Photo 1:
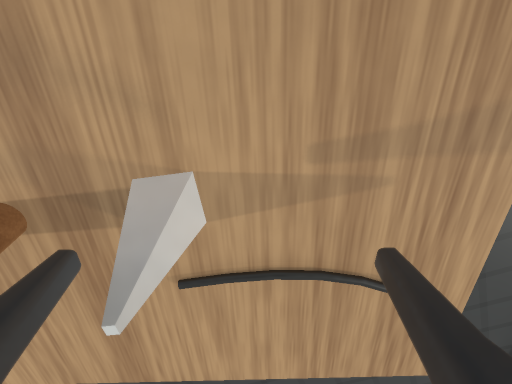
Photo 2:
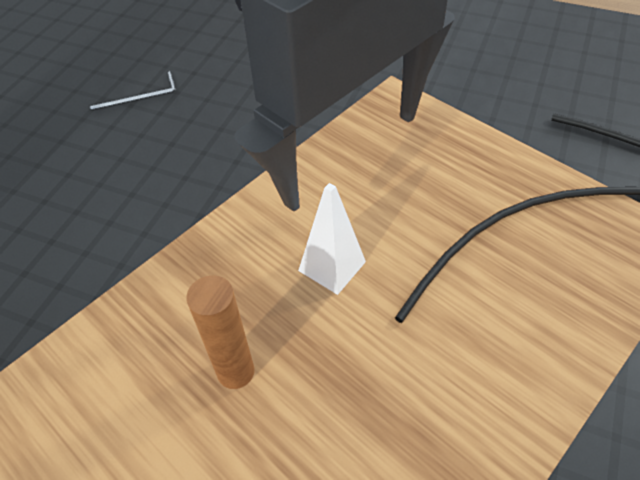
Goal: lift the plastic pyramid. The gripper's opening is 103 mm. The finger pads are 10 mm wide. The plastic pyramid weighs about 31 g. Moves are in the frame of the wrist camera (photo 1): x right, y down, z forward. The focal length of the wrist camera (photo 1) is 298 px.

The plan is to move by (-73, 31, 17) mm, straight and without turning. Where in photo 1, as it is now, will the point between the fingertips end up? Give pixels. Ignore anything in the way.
(50, 324)

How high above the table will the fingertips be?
65 mm

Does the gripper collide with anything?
Yes
